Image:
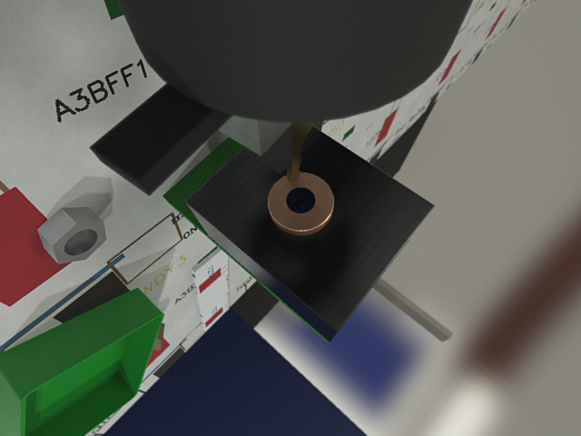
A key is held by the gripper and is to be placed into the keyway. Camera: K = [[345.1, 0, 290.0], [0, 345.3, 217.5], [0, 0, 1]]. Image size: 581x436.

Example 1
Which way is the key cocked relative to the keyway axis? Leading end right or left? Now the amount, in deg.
Left, 2.3°
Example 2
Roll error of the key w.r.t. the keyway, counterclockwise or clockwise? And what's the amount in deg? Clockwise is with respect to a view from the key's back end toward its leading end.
Counterclockwise, 5.4°
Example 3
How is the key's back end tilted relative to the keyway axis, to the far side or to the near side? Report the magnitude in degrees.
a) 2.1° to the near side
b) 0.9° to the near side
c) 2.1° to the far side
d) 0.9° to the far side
c
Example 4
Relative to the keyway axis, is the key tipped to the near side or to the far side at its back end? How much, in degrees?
Far side, 2.1°
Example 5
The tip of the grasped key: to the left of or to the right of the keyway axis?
Left
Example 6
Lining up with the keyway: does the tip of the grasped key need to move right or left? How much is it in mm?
Right, 3 mm
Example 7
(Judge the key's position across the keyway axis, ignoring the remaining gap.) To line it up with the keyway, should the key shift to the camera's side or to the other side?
the camera's side
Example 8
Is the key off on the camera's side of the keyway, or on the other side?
the other side
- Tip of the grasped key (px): (294, 178)
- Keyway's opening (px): (300, 200)
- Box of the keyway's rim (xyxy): [292, 192, 309, 208]
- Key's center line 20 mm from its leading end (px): (294, 153)
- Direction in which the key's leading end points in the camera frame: [0.00, 0.44, 0.90]
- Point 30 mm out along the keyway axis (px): (299, 165)
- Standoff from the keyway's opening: 3 mm
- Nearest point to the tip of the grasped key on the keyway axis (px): (300, 197)
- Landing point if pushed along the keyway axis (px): (294, 181)
